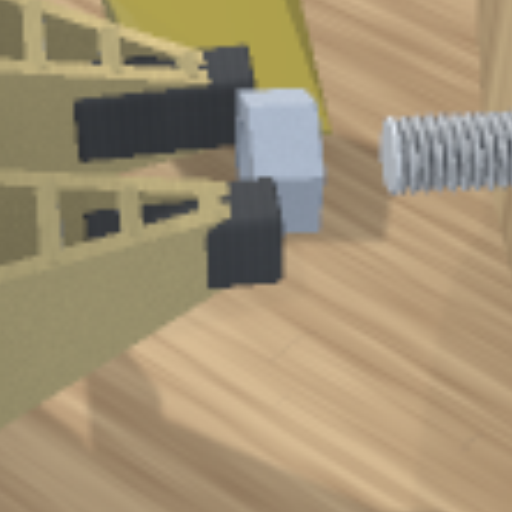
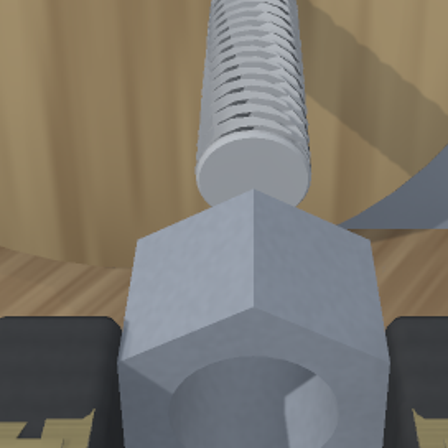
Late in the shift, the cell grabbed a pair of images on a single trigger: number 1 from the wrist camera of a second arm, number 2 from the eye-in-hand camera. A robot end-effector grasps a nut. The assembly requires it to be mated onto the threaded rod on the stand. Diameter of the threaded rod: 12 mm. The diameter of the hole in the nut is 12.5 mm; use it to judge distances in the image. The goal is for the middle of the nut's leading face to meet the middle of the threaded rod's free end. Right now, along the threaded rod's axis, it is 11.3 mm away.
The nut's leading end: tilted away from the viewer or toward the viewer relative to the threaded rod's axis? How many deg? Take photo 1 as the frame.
0 deg
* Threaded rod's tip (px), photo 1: (388,156)
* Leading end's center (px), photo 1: (312,159)
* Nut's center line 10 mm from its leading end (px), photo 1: (245,162)
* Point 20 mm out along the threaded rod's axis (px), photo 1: (254,163)
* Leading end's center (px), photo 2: (253,285)
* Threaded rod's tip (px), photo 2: (253,180)
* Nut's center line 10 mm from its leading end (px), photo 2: (253,412)
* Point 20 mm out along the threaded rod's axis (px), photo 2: (253,394)
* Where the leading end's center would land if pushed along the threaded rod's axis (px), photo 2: (253,179)
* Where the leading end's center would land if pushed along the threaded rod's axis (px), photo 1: (388,155)
